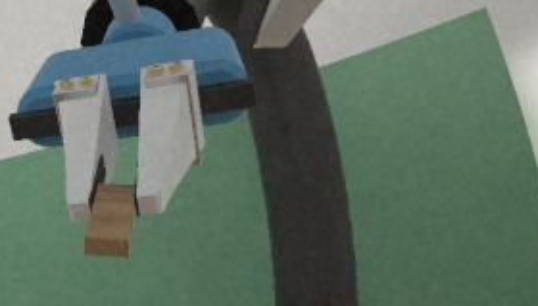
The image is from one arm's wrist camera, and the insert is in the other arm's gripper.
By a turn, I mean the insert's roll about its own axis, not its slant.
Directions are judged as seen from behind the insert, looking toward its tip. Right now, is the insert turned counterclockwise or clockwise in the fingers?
counterclockwise
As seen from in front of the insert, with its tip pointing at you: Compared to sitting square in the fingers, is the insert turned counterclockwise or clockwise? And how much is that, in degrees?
clockwise, 11°
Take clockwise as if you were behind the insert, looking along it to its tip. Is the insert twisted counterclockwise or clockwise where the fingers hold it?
counterclockwise
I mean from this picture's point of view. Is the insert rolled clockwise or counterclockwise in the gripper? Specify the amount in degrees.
clockwise, 11°
